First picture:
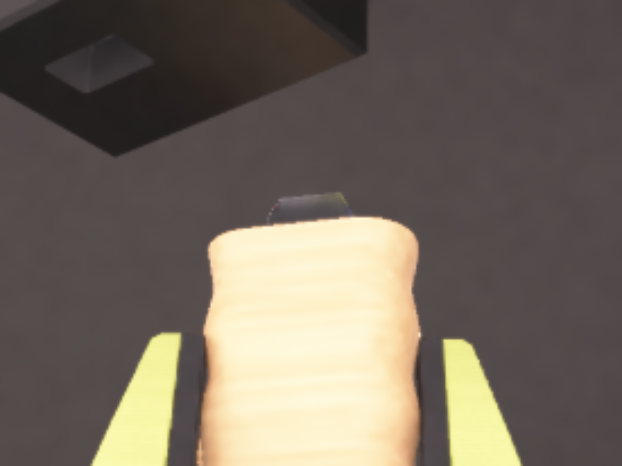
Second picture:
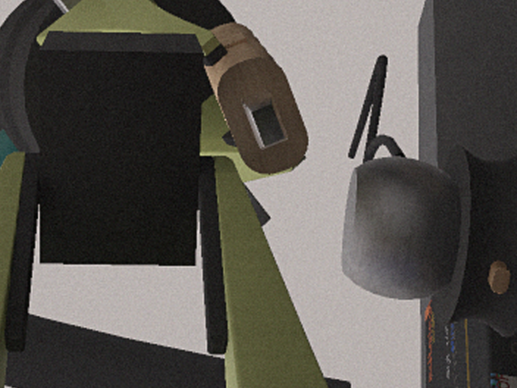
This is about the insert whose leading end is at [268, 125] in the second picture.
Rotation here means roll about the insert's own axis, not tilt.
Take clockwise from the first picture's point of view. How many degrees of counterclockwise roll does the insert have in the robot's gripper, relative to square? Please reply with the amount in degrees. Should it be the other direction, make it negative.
15
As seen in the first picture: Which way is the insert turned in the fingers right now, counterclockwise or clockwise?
Counterclockwise
